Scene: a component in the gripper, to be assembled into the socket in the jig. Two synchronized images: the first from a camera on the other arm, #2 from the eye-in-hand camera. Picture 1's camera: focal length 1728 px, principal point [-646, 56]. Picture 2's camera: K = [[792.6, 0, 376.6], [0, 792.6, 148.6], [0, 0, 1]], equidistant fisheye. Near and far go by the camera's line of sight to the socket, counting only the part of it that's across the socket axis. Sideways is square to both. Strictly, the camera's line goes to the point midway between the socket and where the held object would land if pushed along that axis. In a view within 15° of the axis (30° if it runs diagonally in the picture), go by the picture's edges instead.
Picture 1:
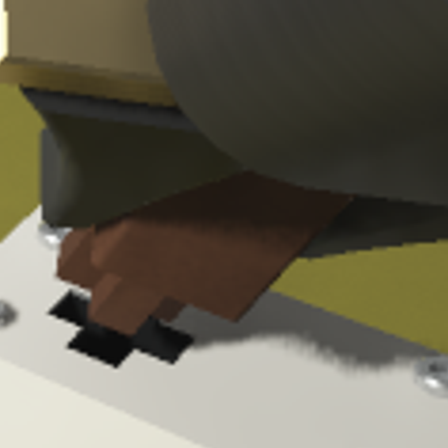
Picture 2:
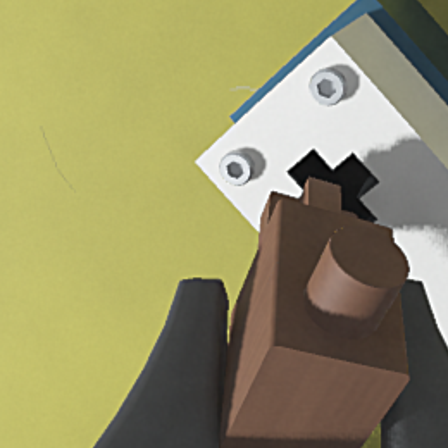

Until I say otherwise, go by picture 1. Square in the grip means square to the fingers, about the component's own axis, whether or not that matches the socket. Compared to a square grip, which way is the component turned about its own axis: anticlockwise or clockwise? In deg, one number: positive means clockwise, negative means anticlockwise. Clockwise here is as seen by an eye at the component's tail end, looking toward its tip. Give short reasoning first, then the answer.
Across its tip, its midline runs from [57, 263] to [168, 307]
Square in the fingers, that would run from [59, 278] to [166, 292]
So it's rolled about 20° clockwise
Answer: +20
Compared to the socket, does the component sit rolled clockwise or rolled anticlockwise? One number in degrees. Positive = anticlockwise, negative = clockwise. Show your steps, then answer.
Across its tip, its midline runs from [57, 263] to [168, 307]
Matched to the socket, that would run from [64, 249] to [162, 322]
So it's rolled about 24° anticlockwise
Answer: +24
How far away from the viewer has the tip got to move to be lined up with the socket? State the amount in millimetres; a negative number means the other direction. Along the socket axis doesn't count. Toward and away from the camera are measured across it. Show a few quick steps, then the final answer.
Picture 1: tip at [112, 285], socket at [120, 325]
Picture 2: tip at [309, 213], socket at [331, 195]
Let g be the gap along the axis, d the offset away from picture 1's camera, and s the offset to the right in picture 1
s ≈ -1.5 mm
In picture 1 it looks 4.5 mm out along the axis: 0.8 g + 0.6 d = 4.5
In picture 2 it looks 4.3 mm out along the axis: 0.42 g - 0.91 d - 0.08 s = 4.3
Solving: g = 6.7 mm, d = -1.5 mm
Answer: +1.5
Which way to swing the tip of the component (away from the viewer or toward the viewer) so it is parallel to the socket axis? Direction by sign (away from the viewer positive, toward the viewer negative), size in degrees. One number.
-10
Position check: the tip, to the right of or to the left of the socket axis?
Left
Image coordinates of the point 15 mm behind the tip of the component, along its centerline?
[175, 208]
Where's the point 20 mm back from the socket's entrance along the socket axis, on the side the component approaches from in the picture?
[142, 188]
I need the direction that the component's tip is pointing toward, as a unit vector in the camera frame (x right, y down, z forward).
[-0.15, 0.67, 0.72]
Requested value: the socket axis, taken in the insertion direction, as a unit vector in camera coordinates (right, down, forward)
[0.09, 0.87, 0.49]
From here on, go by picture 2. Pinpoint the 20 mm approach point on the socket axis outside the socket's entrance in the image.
[298, 245]
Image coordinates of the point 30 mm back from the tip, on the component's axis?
[307, 365]
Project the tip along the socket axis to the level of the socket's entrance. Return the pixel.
[319, 198]
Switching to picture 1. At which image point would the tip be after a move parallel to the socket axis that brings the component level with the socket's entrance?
[106, 330]
